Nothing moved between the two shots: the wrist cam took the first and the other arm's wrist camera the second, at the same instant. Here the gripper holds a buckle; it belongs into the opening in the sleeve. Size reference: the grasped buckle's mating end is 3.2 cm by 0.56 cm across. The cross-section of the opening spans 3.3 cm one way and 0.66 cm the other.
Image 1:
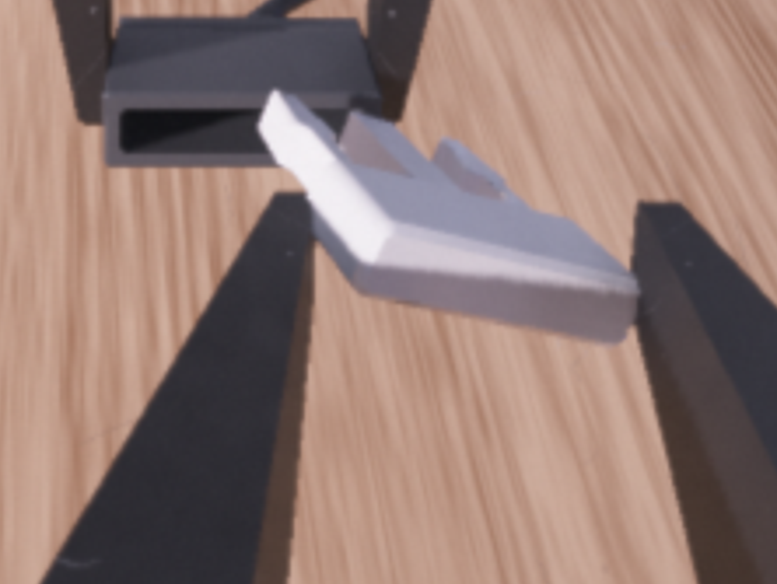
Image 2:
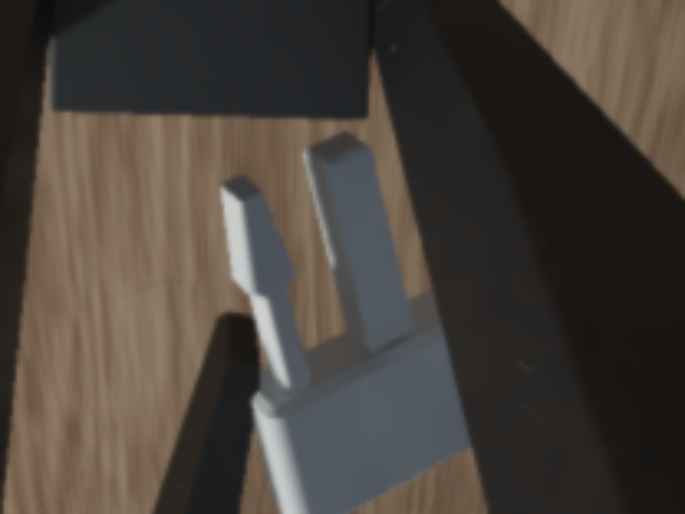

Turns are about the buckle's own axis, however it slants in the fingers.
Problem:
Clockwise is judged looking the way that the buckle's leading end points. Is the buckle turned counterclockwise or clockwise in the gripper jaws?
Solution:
clockwise
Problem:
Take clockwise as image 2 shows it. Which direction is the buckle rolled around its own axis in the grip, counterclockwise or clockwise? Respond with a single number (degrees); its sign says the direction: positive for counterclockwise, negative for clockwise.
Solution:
23
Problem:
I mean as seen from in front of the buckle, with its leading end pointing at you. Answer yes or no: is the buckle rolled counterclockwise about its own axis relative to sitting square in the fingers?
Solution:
yes
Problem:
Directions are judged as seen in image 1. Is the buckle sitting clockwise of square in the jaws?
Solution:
yes
